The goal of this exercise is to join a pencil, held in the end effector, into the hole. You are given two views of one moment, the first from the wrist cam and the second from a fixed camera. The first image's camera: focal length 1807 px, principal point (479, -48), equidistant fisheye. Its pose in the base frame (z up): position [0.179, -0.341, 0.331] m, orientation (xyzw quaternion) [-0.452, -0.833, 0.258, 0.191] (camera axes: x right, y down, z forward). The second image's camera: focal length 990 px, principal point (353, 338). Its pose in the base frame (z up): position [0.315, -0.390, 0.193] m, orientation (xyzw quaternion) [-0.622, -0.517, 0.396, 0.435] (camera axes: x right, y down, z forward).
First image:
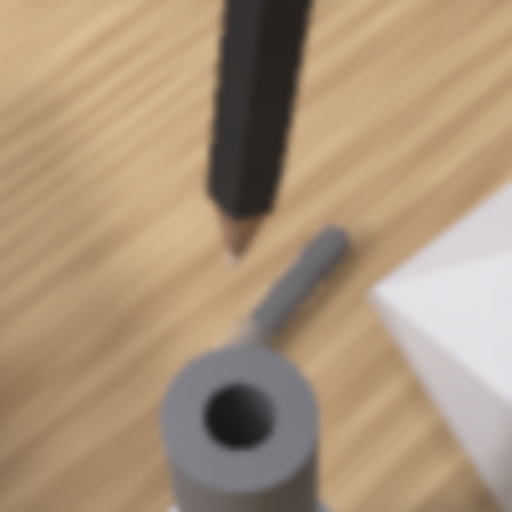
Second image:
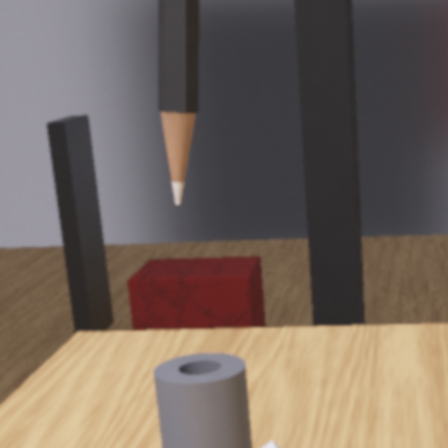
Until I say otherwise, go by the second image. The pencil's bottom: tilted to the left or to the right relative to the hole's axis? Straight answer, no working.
left
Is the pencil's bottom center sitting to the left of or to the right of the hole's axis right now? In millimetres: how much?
1.3 mm left
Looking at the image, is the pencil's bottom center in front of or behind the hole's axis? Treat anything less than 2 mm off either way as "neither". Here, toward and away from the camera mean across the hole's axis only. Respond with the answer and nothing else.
behind
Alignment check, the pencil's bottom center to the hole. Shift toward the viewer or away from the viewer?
toward
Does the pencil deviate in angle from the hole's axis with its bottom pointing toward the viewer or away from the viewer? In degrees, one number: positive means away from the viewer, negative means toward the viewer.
0.0
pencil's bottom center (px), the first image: (234, 265)
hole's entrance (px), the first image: (239, 416)
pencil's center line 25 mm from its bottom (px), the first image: (248, 156)
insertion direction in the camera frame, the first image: [-0.09, 0.60, 0.79]
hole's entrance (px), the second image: (199, 367)
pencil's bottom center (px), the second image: (177, 204)
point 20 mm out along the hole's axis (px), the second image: (191, 277)
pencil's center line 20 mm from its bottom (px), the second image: (178, 105)
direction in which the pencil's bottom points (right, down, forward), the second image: [-0.06, 0.96, 0.29]
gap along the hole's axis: 34.9 mm
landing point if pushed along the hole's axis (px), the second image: (193, 364)
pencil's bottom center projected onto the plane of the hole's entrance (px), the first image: (243, 394)
